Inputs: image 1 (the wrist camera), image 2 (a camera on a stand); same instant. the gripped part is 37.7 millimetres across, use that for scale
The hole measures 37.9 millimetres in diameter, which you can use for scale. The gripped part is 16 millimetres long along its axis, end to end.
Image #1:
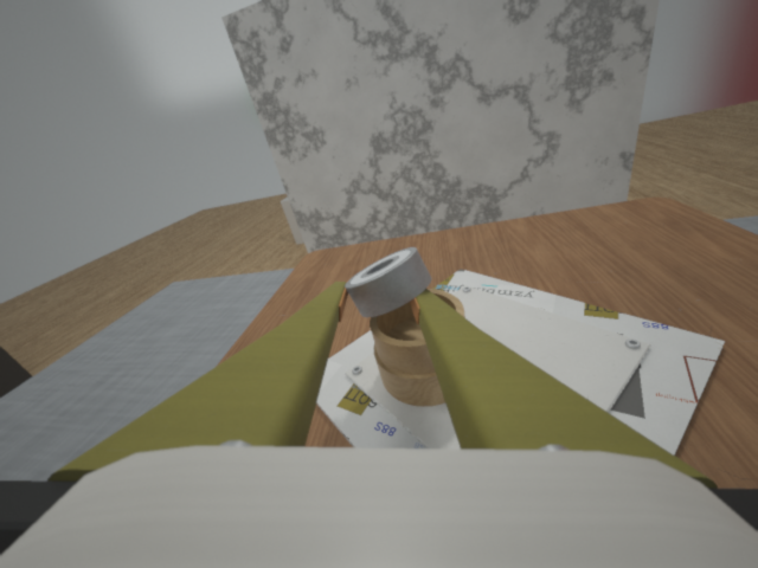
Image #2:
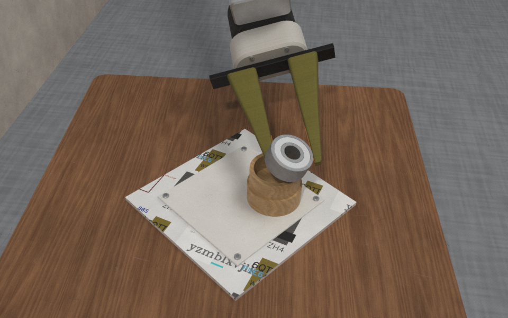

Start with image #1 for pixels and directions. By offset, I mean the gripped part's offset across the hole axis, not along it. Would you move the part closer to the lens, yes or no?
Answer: Yes
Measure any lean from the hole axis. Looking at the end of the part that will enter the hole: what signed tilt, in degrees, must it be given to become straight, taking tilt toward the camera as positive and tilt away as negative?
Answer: -14°
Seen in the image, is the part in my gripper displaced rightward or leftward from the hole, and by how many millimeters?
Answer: Leftward, 7 mm
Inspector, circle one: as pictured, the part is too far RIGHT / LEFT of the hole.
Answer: Left
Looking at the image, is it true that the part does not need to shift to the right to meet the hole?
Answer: No
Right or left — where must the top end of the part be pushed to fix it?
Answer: It must be pushed to the right.
